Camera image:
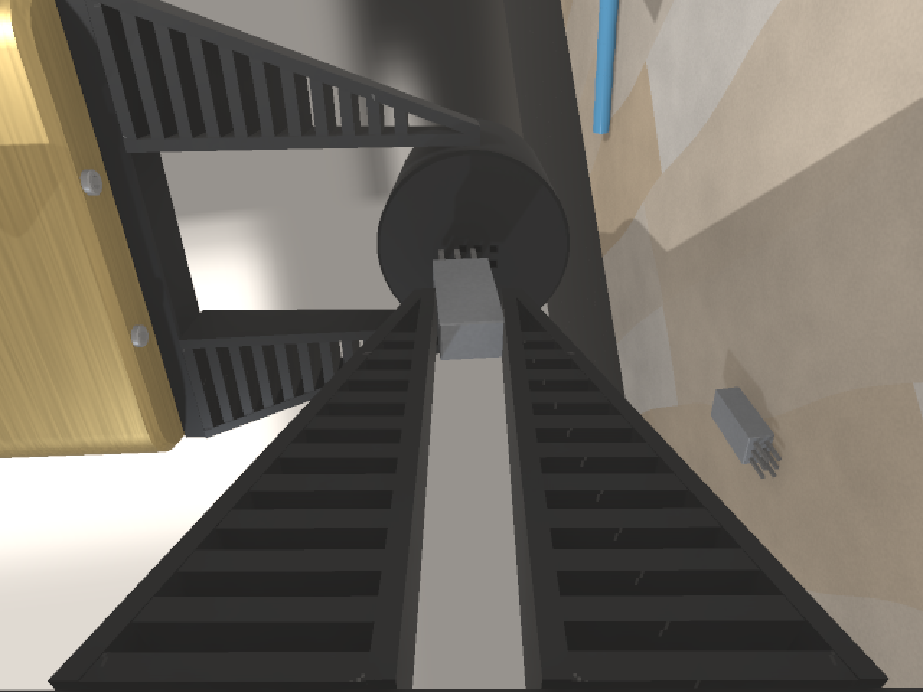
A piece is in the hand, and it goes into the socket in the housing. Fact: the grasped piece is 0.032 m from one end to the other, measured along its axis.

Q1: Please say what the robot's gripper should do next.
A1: Tilt the piece's back end 6° left and 7° towards the camera, pivoting on its tip. Shift the piece 4.7 mm right. Then slide it straight in.
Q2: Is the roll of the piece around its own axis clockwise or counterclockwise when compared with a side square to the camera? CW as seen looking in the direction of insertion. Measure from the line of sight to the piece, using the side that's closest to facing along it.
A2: clockwise
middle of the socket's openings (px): (477, 256)
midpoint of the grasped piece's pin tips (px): (456, 258)
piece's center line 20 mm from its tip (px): (465, 306)
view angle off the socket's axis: 20°
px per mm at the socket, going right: 4.5
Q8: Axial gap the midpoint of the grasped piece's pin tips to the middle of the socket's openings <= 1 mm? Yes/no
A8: yes
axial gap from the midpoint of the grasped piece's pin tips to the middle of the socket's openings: 0.8 mm
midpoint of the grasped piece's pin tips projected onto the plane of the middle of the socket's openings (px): (456, 257)
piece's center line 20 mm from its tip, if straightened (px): (455, 295)
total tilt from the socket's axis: 9°
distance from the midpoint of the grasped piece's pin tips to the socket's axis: 4.7 mm
